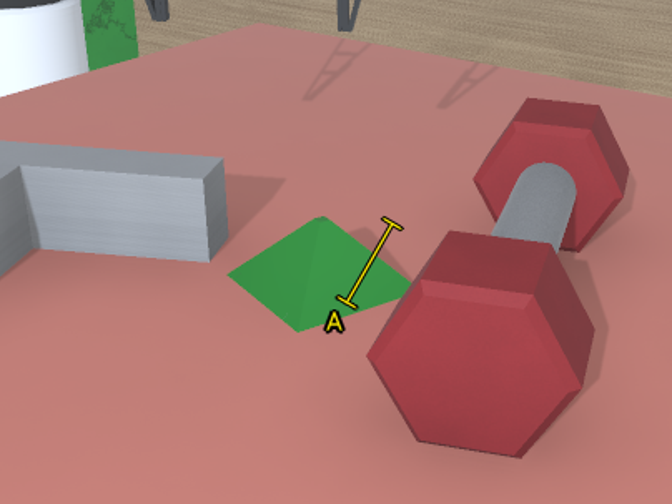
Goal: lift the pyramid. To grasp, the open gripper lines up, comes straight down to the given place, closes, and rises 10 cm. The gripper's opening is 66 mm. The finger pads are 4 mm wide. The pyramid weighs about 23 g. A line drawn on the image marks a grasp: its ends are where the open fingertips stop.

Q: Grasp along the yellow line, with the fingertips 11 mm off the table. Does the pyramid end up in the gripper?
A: No
